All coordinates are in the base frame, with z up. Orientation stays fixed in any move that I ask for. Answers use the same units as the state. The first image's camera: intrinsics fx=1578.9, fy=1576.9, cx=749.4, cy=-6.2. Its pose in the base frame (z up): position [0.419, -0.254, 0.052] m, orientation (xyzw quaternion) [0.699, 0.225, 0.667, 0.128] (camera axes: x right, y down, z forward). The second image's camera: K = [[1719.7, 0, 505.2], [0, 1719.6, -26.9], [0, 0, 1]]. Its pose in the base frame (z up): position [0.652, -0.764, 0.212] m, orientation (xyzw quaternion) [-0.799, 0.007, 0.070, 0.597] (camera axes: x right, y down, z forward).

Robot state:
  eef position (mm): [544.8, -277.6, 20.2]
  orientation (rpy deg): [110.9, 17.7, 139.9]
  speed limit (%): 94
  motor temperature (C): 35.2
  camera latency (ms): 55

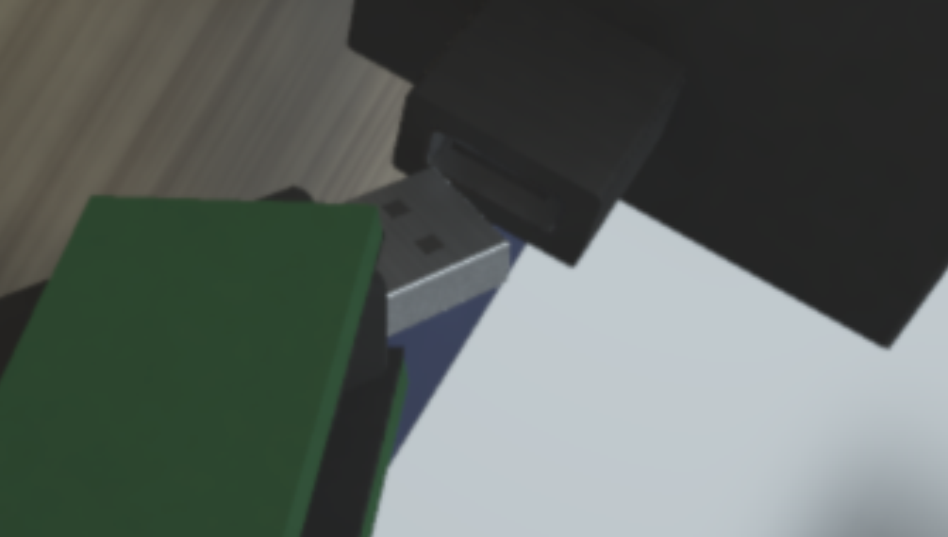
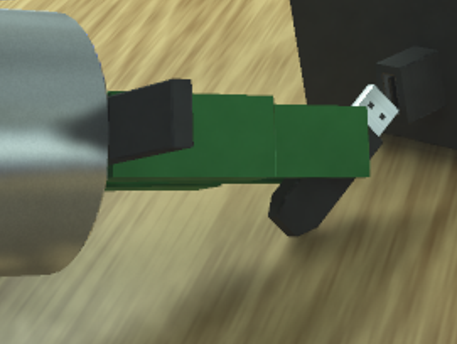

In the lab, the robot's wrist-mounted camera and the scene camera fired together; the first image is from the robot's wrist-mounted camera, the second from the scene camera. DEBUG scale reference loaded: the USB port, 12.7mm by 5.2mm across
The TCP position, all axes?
[544.8, -277.6, 20.2]
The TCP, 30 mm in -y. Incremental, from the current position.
[0.0, -30.0, 0.0]
